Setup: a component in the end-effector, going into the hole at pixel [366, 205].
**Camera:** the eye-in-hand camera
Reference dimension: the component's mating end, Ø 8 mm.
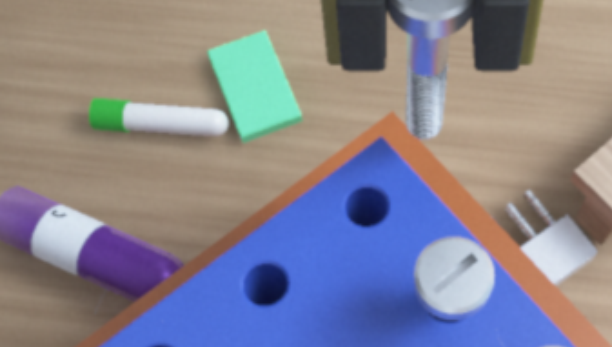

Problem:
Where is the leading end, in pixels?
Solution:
(424, 123)

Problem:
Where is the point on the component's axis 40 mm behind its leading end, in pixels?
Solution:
(429, 17)

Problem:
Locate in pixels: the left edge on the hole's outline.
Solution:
(344, 206)

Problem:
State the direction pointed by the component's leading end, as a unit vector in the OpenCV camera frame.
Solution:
[0.00, 0.36, 0.93]

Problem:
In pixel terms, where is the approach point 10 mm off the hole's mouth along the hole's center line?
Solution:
(364, 188)

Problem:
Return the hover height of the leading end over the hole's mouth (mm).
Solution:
7 mm

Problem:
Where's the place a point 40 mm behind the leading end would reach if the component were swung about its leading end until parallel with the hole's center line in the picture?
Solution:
(429, 18)

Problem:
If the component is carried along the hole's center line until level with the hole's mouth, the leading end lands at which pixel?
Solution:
(423, 138)

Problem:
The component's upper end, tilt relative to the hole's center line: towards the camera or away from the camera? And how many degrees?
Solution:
away, 0.4 degrees

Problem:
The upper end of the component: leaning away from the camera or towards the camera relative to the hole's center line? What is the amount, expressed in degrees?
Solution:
away, 0.4 degrees

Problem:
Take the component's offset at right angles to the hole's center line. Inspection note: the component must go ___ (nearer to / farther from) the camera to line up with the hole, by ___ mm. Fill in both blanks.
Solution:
Nearer to, 16 mm

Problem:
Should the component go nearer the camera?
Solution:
Yes

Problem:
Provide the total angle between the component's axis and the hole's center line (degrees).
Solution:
0.4 degrees
